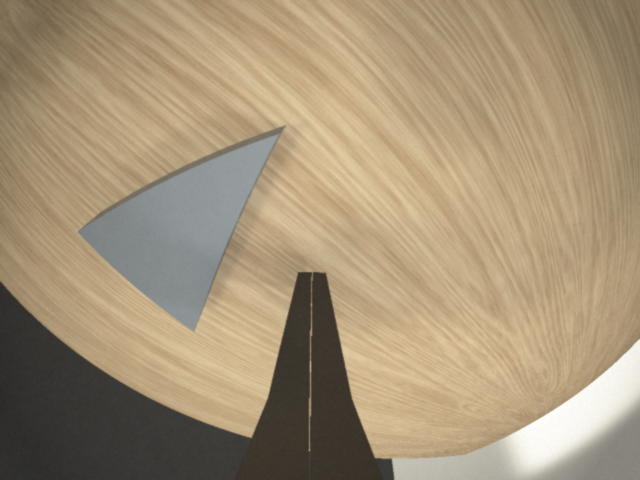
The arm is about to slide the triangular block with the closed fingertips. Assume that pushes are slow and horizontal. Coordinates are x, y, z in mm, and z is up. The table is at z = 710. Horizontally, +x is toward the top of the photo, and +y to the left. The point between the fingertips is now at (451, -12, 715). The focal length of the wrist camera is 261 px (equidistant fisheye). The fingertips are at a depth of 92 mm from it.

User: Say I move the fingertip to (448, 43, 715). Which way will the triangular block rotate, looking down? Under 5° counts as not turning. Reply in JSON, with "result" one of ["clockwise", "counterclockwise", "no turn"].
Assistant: {"result": "clockwise"}

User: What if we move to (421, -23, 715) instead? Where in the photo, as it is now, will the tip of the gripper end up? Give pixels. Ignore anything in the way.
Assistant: (338, 334)
